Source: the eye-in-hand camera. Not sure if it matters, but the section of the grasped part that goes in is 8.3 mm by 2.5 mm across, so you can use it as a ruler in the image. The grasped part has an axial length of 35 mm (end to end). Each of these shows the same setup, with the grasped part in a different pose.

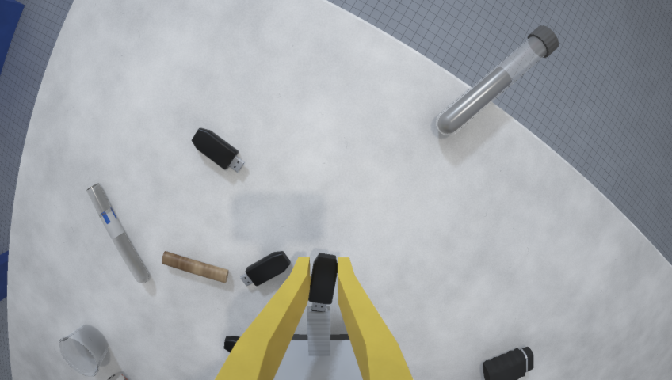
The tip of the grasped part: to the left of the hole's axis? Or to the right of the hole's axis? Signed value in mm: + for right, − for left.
0.0

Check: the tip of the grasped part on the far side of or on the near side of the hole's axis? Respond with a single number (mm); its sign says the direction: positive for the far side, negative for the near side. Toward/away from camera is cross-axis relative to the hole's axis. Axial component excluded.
-1.4

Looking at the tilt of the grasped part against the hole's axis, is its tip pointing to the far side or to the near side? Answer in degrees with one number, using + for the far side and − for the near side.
1

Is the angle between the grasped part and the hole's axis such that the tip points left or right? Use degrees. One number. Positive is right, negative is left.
-9

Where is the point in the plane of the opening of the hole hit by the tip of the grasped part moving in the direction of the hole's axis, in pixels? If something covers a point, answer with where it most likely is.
[318, 310]

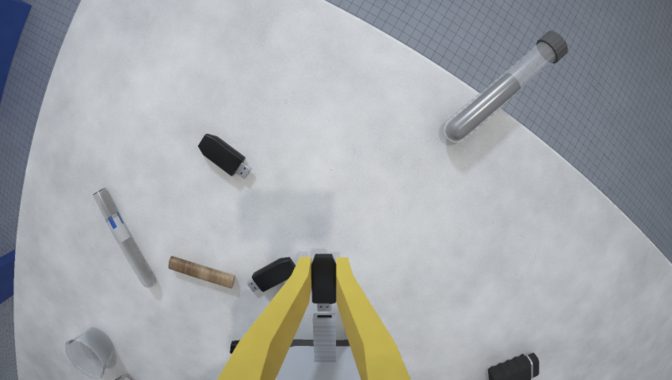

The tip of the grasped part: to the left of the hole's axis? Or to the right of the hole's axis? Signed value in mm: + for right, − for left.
0.0

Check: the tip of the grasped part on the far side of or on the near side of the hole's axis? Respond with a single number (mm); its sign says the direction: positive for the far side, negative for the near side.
0.0

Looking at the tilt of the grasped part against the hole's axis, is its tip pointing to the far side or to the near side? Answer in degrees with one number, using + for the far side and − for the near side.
0

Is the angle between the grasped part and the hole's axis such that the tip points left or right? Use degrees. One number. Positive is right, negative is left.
0

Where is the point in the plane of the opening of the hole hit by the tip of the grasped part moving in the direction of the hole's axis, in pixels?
[324, 316]

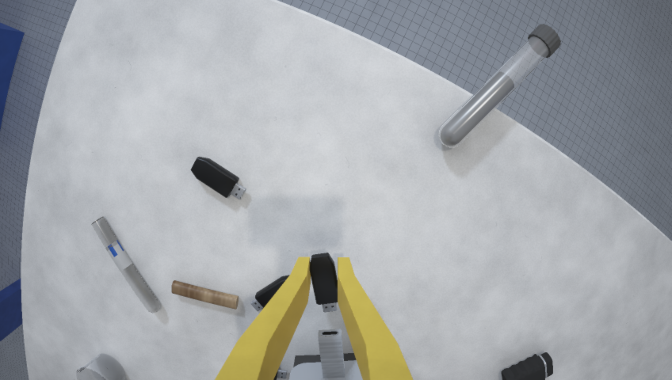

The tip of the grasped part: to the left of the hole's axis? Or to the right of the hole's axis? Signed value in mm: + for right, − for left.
1.6

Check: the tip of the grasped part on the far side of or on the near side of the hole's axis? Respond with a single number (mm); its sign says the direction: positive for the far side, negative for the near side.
5.5

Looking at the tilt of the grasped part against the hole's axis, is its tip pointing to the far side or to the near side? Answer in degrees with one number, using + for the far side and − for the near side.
-1

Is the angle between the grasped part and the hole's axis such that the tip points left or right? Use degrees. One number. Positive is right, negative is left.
5

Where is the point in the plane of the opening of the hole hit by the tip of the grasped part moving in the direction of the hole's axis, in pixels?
[332, 327]
